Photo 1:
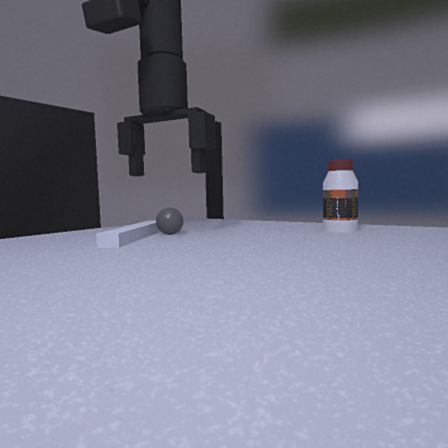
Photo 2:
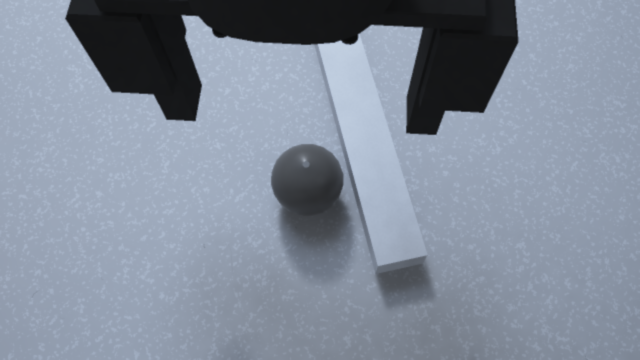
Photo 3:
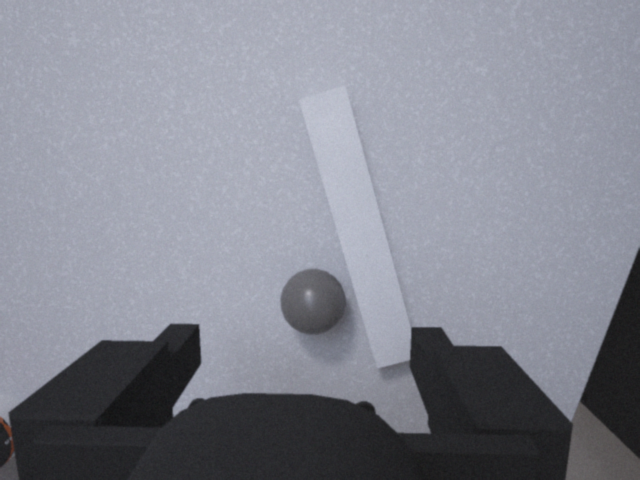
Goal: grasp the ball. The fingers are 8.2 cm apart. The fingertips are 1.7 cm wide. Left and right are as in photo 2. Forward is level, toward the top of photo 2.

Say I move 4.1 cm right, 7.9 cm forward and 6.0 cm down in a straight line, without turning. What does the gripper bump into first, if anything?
Nothing
